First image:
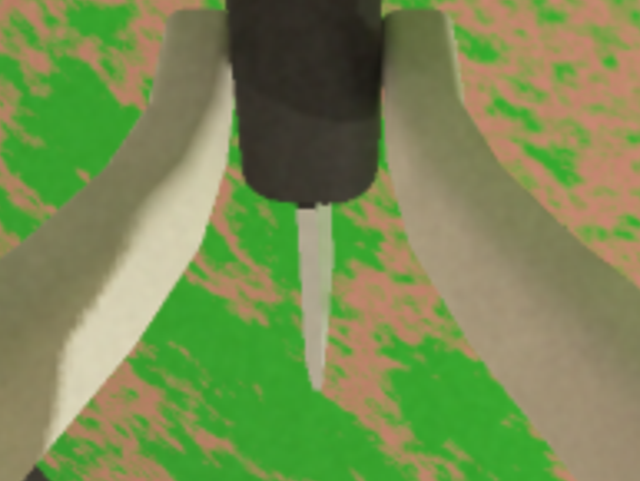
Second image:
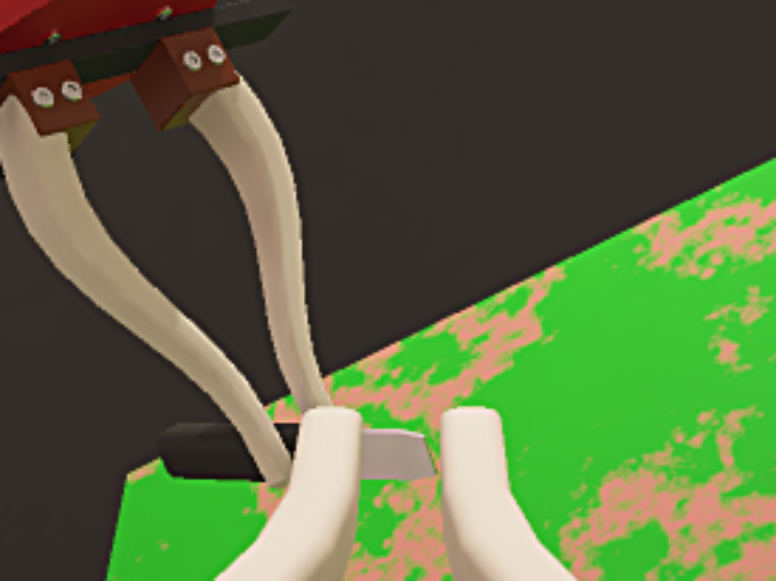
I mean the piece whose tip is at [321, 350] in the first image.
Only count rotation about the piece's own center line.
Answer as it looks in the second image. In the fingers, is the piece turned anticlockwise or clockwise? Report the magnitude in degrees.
anticlockwise, 5°
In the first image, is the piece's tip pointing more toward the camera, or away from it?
away
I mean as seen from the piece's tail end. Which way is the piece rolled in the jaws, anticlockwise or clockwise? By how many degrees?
clockwise, 5°
